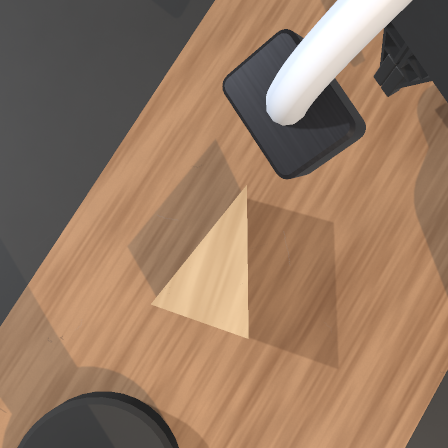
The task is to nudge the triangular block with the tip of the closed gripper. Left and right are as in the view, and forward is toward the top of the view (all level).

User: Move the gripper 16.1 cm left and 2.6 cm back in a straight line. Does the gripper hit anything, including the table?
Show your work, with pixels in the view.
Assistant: Path of the gripper's tip: (386, 83) to (90, 129)
Height above the table: 2.9 cm to 2.9 cm
Nothing is in the way.
Answer: No.
